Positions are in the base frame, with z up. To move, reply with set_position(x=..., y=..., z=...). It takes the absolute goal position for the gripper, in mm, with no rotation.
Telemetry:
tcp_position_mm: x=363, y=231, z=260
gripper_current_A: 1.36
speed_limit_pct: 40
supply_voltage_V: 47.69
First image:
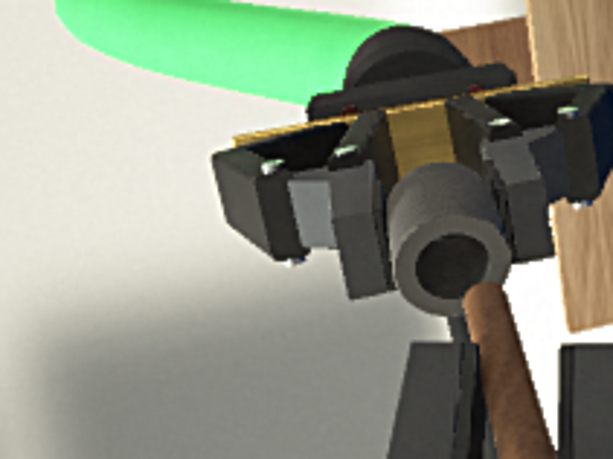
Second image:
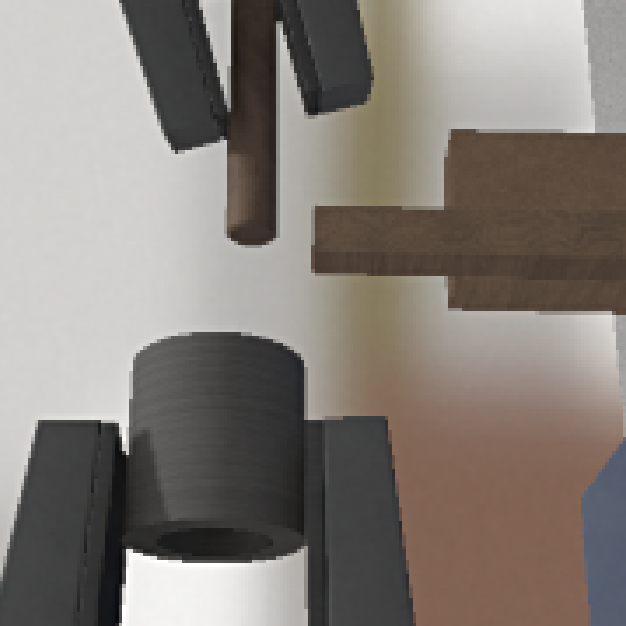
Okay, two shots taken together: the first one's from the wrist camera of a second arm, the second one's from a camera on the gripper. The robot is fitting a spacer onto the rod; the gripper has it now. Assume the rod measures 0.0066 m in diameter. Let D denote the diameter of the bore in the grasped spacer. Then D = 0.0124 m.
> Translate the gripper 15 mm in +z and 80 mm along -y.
set_position(x=363, y=151, z=275)
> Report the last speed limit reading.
40%
